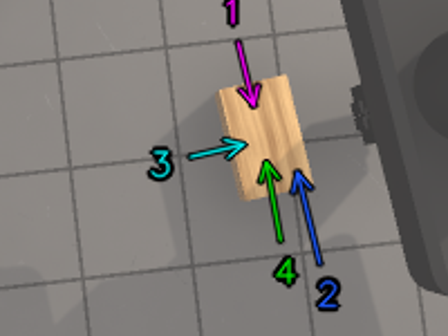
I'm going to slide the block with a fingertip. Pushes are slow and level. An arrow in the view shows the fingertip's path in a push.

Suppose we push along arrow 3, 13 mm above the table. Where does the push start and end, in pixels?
From [190, 156] to [243, 144]

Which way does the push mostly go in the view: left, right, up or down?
right

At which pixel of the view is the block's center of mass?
[262, 138]

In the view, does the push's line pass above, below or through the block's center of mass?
Through it

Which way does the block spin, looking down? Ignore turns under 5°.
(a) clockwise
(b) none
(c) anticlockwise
b
